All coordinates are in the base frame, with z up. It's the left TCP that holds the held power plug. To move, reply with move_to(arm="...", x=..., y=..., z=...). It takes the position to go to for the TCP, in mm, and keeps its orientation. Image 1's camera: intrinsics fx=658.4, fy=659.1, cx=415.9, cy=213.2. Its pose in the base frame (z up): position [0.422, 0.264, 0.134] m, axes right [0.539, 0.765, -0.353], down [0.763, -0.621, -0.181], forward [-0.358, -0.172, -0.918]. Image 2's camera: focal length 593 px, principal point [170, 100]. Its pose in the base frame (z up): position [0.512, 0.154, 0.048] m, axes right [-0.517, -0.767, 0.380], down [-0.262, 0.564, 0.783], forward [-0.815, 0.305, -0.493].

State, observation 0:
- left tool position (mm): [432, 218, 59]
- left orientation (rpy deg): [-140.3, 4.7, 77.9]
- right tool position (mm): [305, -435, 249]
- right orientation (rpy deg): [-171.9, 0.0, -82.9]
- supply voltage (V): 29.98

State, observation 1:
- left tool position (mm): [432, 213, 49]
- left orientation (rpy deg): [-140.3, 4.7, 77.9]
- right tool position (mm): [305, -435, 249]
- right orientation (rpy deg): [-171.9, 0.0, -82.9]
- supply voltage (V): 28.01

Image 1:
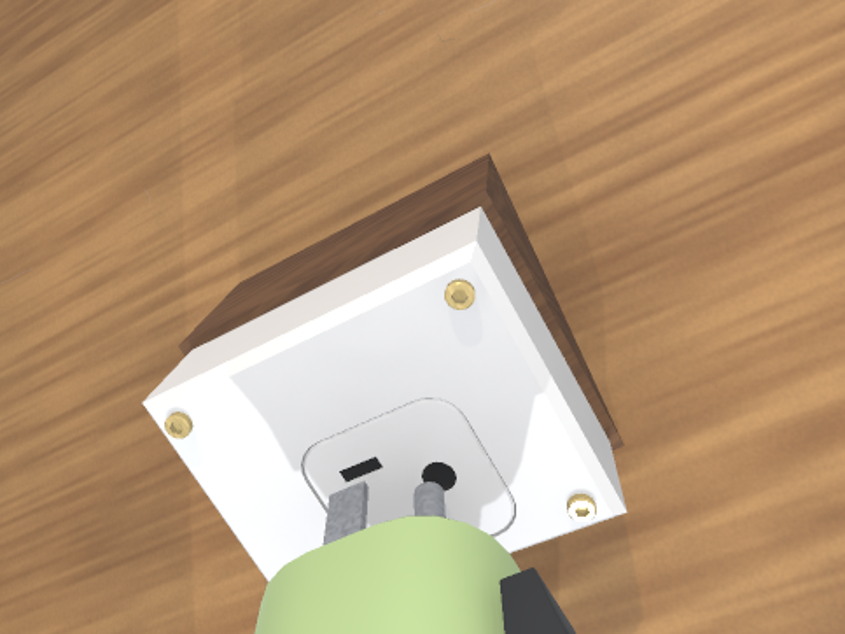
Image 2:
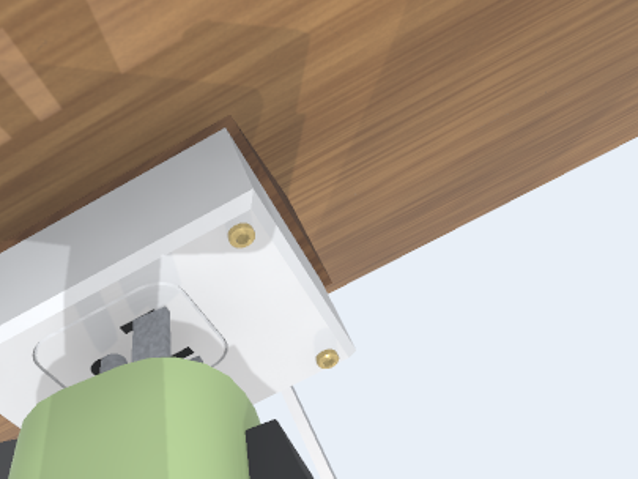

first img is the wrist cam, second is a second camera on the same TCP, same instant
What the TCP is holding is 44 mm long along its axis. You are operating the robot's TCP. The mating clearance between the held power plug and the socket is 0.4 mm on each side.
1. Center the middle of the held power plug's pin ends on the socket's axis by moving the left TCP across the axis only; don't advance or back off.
move_to(arm="left", x=432, y=216, z=49)
